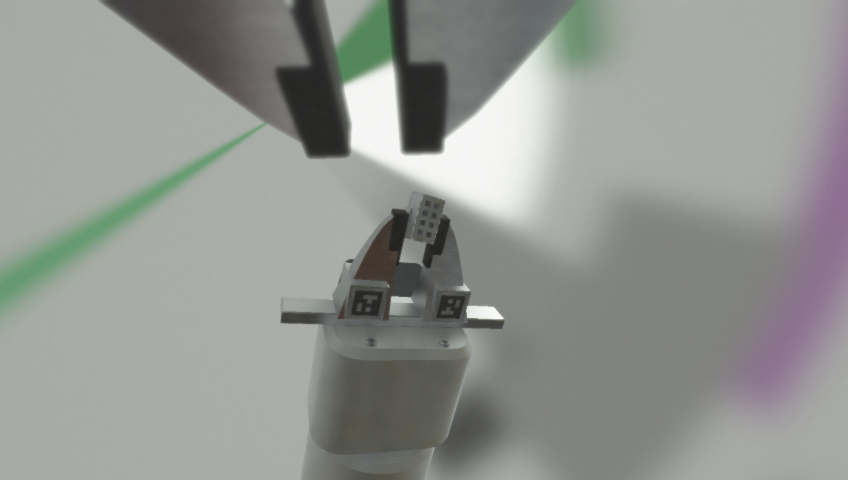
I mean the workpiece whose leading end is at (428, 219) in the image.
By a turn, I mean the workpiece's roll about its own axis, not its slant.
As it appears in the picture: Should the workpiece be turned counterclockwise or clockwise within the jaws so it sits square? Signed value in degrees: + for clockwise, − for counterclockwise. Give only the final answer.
-9
